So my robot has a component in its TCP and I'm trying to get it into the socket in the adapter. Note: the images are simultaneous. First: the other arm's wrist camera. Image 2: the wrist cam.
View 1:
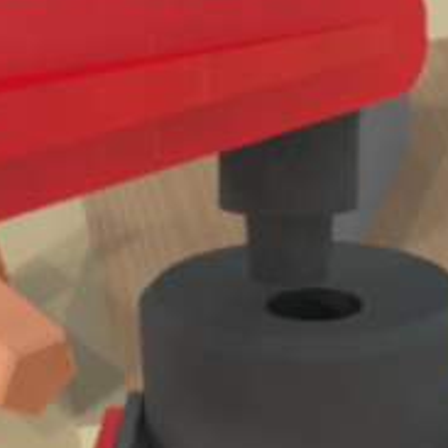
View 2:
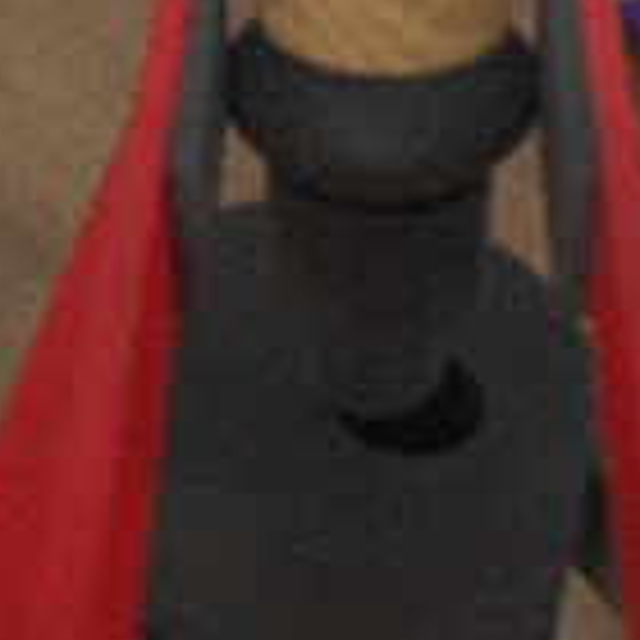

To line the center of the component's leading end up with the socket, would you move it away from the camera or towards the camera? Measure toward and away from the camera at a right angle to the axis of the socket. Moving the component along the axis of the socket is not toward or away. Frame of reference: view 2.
Away
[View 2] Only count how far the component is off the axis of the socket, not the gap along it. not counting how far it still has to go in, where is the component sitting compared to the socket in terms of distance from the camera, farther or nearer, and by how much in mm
nearer, 1 mm
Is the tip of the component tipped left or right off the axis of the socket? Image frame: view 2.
Right
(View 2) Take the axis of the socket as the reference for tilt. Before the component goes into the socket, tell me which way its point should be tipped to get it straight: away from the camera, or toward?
Away
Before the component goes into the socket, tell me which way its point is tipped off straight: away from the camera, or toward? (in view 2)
Toward
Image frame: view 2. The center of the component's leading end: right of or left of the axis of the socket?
Left
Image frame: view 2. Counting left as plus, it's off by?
3 mm
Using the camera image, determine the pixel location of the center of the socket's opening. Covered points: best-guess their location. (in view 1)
[313, 303]
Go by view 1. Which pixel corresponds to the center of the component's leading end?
[289, 276]
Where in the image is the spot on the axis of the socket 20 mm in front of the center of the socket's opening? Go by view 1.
[314, 132]
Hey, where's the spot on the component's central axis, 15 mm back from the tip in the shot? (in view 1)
[288, 146]
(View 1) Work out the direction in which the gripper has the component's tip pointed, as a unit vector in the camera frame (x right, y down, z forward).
[0.00, 0.95, 0.31]
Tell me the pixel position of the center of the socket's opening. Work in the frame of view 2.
[406, 399]
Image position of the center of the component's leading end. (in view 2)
[372, 374]
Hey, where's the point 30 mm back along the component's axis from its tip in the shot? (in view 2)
[383, 17]
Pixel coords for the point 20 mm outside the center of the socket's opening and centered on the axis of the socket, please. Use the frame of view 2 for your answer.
[432, 188]
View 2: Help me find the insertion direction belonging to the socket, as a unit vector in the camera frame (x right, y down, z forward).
[-0.08, 0.84, 0.53]
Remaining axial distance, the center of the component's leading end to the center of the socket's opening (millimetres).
3 mm
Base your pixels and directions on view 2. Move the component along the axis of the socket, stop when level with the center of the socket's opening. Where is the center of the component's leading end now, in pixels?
[369, 405]
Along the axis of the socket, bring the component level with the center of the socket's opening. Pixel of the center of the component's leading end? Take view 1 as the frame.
[289, 301]
